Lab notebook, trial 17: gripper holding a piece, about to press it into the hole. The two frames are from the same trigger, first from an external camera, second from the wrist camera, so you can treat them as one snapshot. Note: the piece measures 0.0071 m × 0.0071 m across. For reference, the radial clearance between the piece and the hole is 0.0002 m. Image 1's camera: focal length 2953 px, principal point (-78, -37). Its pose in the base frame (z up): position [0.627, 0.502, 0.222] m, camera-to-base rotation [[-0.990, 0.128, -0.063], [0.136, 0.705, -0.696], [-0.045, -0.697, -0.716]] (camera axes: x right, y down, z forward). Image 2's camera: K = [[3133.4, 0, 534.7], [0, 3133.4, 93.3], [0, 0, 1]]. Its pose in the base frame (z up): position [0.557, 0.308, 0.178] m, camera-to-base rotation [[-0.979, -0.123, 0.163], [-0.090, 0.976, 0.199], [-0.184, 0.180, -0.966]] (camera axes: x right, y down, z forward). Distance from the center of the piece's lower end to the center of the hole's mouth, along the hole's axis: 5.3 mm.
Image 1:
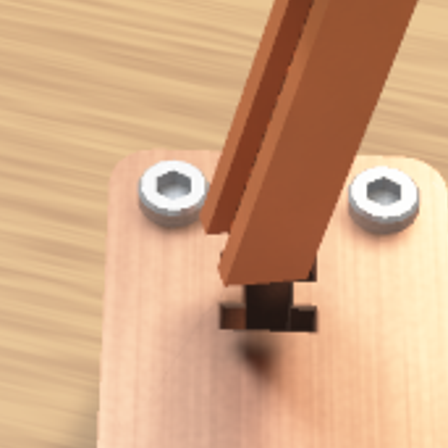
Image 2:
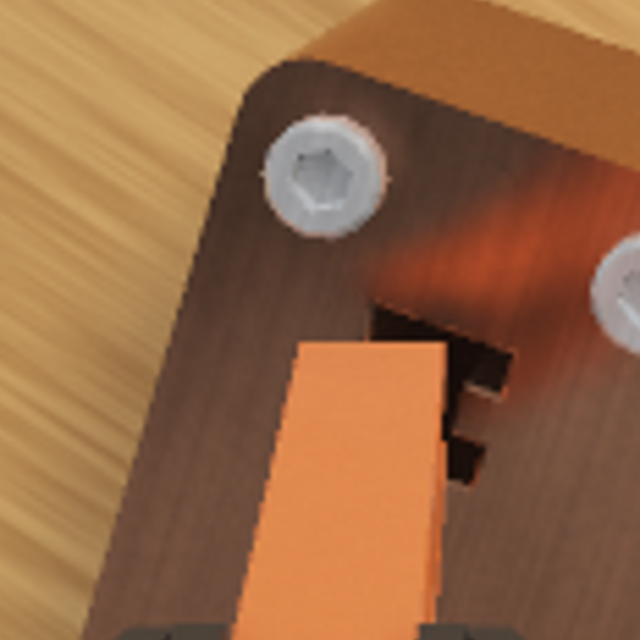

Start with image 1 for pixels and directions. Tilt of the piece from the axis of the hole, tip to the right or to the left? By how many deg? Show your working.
Tip at (252, 247)
20 mm back along its center line: (312, 87)
If it were straight, that would be at (261, 82)
The difference has a component of 50.8 px to the right
At about 13.16 px/mm, that's 50.8 / 13.16 = 3.9 mm
Its back end leans asin(3.9 / 20) = 11° that way, so its tip points to the left
Final answer: left, 11°

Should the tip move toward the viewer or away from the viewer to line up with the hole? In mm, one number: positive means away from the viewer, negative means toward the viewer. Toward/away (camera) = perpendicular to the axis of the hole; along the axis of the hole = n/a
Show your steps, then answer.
Image 1: tip at (252, 247), hole at (268, 291)
Image 2: tip at (373, 409), hole at (422, 396)
Let g be the gap along the axis, d the offset away from image 1's camera, and s the offset to the right in image 1
s ≈ -1.5 mm
In image 1 it looks 3.5 mm out along the axis: 0.62 g + 0.79 d = 3.5
In image 2 it looks 2.0 mm out along the axis: 0.35 g - 0.9 d - 0.28 s = 2.0
Solving: g = 5.3 mm, d = 0.3 mm
Final answer: -0.3

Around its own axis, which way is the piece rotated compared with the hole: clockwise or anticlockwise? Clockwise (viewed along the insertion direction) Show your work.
Across its tip, its midline runs from (211, 251) to (293, 243)
Matched to the hole, that would run from (209, 240) to (295, 254)
So it's rolled about 17° anticlockwise
Final answer: anticlockwise
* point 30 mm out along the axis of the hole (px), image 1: (283, 44)
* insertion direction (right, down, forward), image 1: [0.04, 0.70, 0.72]
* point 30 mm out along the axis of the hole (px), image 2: (266, 592)
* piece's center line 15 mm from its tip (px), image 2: (357, 522)
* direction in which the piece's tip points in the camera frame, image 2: [0.00, -0.24, 0.97]
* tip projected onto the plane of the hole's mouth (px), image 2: (397, 380)
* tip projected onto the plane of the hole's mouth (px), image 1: (250, 287)

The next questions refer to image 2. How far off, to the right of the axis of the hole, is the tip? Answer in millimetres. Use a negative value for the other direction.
-1.3

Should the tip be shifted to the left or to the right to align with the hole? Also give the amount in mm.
right, 1.3 mm
